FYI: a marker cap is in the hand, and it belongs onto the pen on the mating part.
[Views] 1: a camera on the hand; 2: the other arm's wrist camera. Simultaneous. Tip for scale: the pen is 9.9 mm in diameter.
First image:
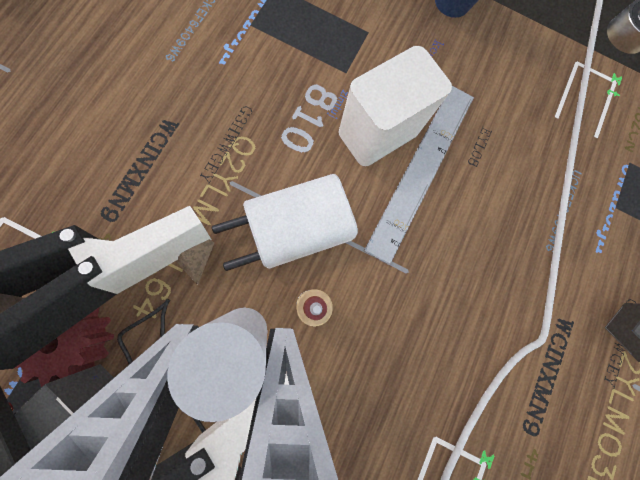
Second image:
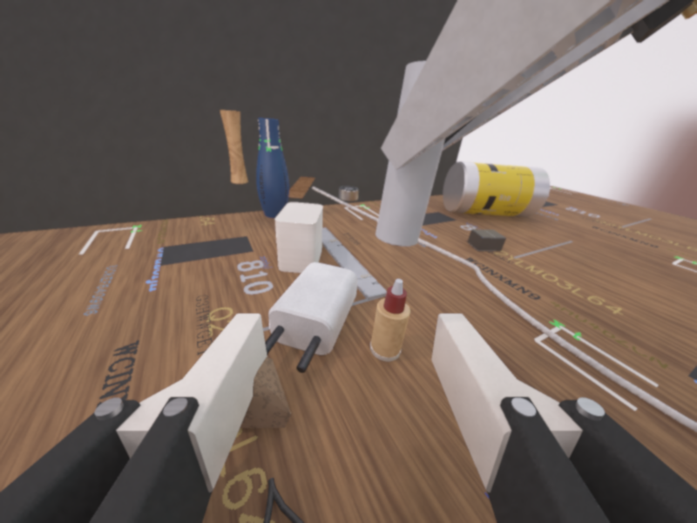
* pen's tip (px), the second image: [399, 280]
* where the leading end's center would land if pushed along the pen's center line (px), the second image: [383, 311]
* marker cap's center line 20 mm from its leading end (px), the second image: [411, 170]
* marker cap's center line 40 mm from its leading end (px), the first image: [220, 366]
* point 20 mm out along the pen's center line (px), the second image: [407, 239]
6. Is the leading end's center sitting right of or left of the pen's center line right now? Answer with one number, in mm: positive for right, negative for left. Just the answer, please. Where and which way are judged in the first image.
-22.2
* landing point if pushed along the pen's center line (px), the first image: [257, 321]
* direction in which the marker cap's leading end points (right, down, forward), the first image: [-0.16, 0.16, 0.97]
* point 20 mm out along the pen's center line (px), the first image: [321, 313]
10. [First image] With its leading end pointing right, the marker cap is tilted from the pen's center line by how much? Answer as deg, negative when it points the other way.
-5
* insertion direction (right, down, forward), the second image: [-0.07, 0.87, 0.50]
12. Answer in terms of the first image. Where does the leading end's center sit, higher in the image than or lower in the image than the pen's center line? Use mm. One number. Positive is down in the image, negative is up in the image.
4.3
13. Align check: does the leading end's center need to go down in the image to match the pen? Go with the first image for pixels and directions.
no
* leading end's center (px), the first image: [243, 331]
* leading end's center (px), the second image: [396, 238]
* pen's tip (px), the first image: [317, 309]
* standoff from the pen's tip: 29.3 mm
